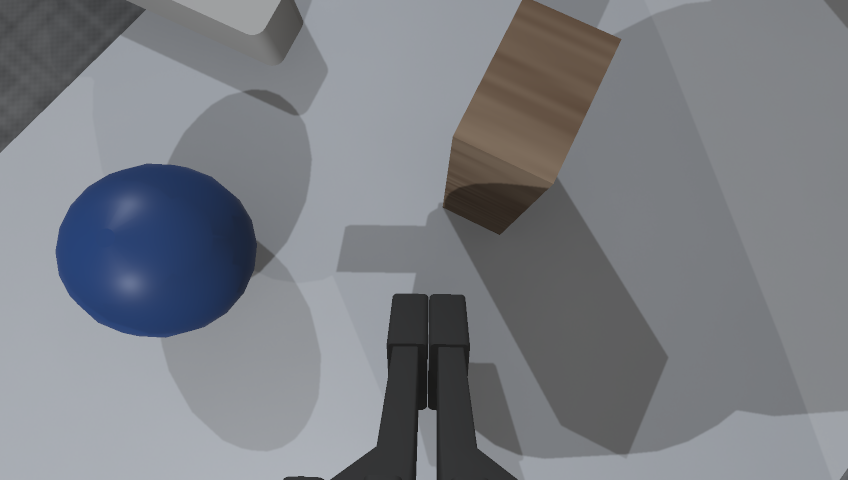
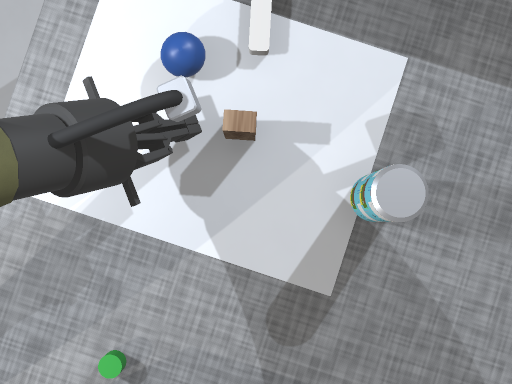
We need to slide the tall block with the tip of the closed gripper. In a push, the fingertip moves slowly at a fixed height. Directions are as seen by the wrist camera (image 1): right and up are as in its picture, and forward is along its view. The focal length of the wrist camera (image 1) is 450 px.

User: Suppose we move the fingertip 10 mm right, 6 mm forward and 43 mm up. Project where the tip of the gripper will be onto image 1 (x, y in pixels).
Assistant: (459, 187)

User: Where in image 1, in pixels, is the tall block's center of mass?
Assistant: (508, 145)

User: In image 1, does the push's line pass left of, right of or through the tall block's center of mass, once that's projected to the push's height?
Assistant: Left of it

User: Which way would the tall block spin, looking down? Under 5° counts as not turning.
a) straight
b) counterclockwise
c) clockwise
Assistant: c
